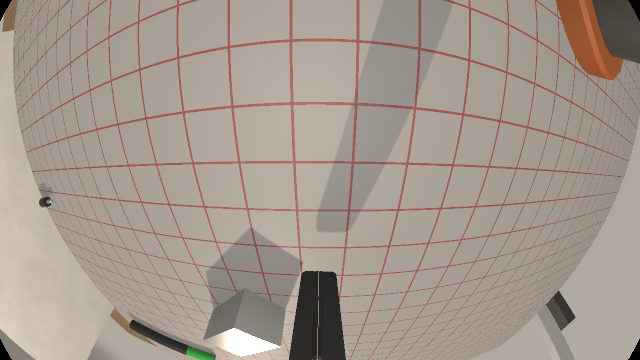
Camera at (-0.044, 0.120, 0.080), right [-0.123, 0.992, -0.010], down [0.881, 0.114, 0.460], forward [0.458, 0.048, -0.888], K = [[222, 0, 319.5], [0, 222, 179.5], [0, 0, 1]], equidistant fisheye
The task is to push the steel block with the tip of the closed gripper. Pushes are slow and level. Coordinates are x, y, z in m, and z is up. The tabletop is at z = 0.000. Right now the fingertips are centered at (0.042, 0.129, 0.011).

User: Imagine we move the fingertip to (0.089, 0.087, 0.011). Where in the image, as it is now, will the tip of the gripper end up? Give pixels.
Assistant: (244, 307)

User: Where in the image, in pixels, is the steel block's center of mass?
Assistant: (242, 326)

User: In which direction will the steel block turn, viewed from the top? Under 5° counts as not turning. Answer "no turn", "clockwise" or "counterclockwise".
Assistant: counterclockwise

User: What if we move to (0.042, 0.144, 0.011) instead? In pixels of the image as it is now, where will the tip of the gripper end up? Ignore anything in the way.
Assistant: (348, 276)
